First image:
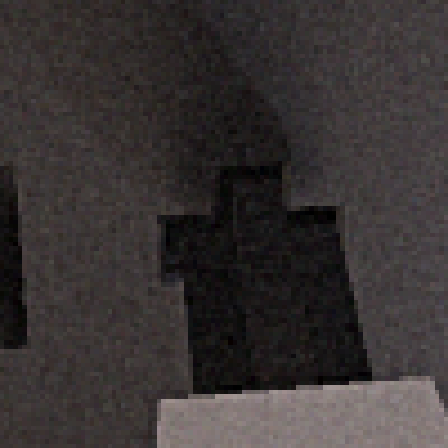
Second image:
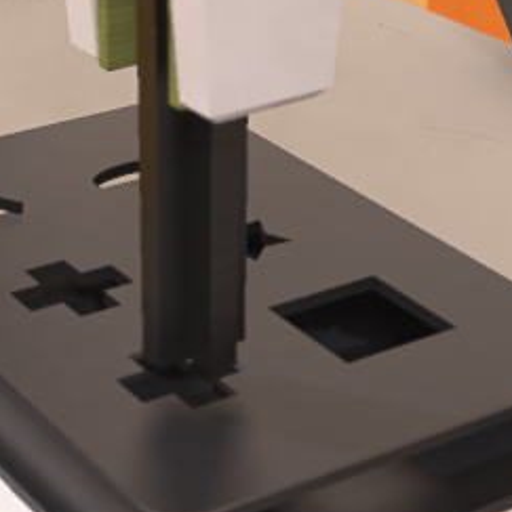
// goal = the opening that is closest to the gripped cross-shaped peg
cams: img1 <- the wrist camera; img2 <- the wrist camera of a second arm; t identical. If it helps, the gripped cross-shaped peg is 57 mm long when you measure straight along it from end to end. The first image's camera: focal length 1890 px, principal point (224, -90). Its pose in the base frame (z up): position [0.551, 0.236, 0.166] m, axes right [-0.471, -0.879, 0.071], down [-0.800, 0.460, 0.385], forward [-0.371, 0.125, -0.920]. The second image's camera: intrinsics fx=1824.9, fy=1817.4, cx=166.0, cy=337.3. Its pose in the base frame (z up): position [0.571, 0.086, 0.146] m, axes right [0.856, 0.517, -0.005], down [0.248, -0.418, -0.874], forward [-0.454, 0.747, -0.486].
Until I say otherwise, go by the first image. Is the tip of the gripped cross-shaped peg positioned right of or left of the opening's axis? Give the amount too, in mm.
0.6 mm right
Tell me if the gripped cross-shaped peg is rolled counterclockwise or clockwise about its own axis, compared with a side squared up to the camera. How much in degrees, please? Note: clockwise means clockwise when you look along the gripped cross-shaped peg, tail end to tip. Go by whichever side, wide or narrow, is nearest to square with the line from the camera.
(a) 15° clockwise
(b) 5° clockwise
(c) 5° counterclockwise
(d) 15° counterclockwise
b
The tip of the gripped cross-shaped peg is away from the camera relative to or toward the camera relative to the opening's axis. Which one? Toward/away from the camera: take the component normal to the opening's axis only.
Toward
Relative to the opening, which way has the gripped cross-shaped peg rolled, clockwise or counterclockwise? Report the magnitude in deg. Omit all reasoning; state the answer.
2° counterclockwise
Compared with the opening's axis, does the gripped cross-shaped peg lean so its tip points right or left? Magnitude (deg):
0°
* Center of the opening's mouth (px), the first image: (251, 244)
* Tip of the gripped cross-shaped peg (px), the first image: (259, 248)
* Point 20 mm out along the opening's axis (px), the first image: (272, 381)
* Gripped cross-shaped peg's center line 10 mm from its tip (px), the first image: (270, 316)
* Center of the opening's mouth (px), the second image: (181, 374)
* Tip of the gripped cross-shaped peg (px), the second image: (194, 347)
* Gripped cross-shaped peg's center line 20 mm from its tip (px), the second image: (193, 210)
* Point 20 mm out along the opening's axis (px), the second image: (181, 241)
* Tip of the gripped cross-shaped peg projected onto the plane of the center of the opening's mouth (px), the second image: (194, 385)
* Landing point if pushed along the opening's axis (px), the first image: (253, 212)
